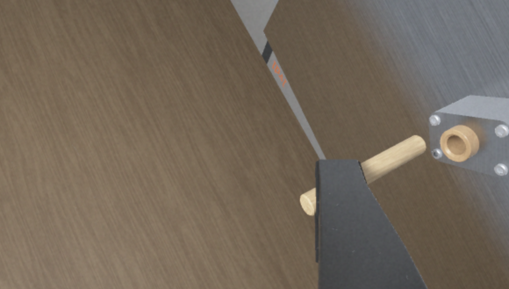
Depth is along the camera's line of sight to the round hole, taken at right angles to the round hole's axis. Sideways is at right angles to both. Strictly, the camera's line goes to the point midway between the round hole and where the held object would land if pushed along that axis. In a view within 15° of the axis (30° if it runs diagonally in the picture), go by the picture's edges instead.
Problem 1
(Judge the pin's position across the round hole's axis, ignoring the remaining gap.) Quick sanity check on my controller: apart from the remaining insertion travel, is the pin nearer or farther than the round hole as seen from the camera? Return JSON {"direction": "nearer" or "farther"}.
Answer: {"direction": "farther"}

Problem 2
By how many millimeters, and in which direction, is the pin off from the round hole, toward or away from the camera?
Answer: 6 mm away from the camera

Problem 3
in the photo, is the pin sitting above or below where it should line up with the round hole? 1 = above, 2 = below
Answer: 1

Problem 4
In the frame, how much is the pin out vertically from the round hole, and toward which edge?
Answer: 11 mm, toward the top edge

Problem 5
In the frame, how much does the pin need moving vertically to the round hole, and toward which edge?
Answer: 11 mm, toward the bottom edge
